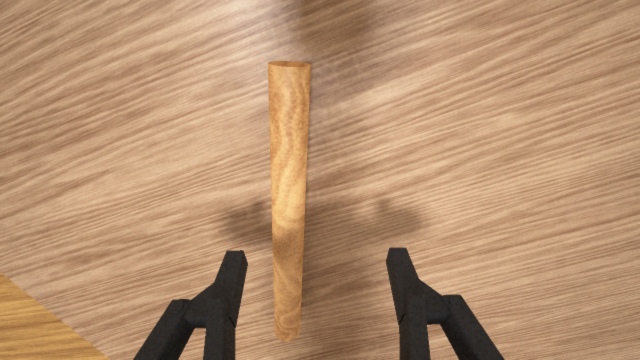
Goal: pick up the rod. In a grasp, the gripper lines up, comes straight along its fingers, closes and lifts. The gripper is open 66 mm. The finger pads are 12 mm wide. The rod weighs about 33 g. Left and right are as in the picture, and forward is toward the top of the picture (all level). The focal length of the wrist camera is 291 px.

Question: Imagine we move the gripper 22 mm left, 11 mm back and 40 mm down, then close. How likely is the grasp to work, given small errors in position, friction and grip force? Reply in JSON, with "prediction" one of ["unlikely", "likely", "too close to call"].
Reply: {"prediction": "likely"}

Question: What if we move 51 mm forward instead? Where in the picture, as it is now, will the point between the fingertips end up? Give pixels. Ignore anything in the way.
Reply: (315, 155)

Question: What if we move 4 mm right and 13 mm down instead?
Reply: (324, 238)

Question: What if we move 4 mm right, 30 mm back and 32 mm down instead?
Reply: (323, 255)

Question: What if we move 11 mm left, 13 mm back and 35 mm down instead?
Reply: (298, 229)

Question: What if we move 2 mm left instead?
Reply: (313, 256)

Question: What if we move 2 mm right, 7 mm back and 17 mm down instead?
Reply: (319, 243)

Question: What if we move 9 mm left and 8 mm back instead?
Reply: (297, 268)
